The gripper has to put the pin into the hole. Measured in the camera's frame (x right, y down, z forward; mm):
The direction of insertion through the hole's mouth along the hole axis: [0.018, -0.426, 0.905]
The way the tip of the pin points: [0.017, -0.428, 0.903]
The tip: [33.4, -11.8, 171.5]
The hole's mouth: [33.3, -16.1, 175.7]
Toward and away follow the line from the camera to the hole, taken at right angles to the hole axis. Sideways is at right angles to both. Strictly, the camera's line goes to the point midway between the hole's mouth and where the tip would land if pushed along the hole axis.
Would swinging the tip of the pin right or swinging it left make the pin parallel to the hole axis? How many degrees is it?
0°
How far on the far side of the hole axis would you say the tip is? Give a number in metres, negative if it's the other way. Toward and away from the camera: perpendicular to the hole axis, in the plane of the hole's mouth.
0.0020
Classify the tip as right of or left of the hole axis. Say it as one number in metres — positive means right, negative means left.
-0.0008
